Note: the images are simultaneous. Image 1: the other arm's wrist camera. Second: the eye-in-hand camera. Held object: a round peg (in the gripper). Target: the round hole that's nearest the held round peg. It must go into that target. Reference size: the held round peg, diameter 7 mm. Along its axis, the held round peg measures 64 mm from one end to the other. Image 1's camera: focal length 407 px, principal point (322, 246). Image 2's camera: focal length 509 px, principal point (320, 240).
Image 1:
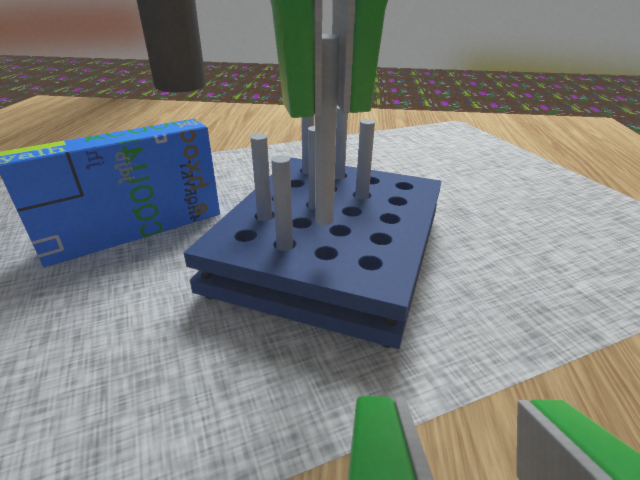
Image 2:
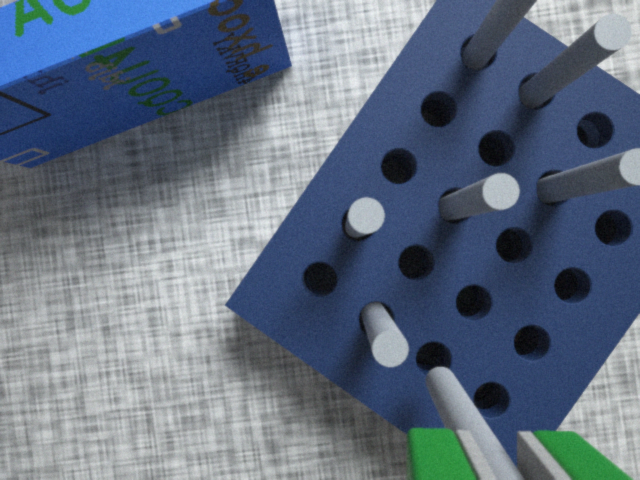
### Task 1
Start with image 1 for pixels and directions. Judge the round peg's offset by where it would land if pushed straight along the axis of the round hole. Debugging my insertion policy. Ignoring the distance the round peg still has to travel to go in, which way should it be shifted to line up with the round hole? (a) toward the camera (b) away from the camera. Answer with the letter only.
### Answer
b

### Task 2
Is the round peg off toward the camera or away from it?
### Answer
toward

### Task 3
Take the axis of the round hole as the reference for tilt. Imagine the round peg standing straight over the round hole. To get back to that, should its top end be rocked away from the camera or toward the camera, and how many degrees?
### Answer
Away from the camera, 3 degrees.

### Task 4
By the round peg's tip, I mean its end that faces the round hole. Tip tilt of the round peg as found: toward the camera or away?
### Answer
As found, the tip is tilted 3° away from the camera.

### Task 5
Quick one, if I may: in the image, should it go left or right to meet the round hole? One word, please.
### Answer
right

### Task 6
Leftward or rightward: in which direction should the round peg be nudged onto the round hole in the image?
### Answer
Rightward
